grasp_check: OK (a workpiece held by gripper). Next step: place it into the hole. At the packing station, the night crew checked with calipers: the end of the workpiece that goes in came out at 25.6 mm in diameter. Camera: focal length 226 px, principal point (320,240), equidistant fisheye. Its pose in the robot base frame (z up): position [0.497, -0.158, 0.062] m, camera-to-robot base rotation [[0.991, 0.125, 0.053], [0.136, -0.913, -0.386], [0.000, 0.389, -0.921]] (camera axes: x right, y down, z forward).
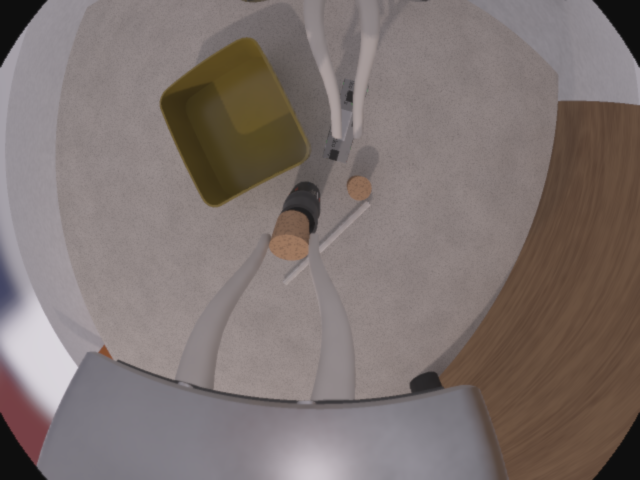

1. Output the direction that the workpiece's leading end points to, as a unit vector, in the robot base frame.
[-0.04, 0.43, -0.90]
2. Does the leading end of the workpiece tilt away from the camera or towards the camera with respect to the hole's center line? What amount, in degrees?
25 deg towards
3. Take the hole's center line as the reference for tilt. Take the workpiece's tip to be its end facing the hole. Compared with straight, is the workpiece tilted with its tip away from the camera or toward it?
It's tilted with its tip toward the camera.
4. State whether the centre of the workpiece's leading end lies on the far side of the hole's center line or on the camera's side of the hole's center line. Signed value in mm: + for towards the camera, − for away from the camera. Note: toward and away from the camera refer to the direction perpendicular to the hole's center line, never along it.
2.0
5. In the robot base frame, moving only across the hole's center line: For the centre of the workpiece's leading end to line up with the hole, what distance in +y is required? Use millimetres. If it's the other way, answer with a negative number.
-2.6
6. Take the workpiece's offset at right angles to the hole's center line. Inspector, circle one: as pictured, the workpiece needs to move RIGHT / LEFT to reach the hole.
Right
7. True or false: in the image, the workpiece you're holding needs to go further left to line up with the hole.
False
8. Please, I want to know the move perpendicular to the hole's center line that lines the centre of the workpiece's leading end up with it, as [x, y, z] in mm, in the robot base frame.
[3.2, -2.6, 0.0]
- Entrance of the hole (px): (297,223)
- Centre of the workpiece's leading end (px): (292,222)
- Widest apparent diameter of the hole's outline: 34 px
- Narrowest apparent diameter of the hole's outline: 32 px
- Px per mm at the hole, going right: 1.3
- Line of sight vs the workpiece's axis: 45 deg
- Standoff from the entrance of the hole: 6.4 mm
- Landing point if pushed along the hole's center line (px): (293,219)
